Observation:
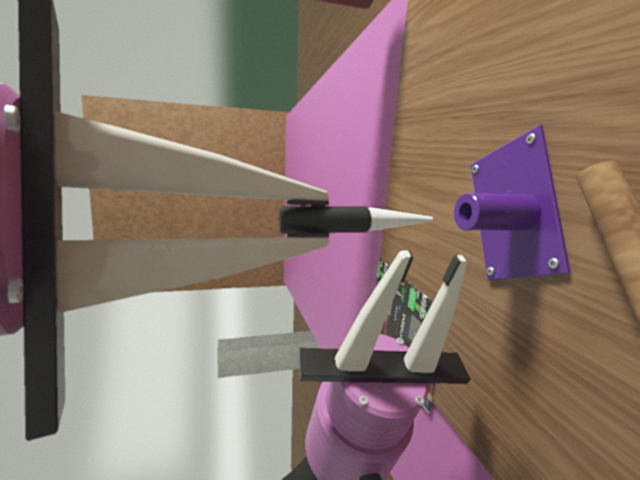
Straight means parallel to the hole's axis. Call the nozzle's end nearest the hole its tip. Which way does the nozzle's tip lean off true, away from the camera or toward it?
Toward
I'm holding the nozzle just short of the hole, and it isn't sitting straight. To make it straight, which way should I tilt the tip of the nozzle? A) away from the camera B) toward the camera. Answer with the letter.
A
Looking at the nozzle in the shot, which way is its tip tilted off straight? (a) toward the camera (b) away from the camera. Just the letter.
a
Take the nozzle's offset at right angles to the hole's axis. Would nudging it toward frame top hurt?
No
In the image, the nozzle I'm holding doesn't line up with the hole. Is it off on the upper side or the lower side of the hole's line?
lower
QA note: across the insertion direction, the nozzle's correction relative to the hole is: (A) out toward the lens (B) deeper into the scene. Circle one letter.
B
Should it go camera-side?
No.
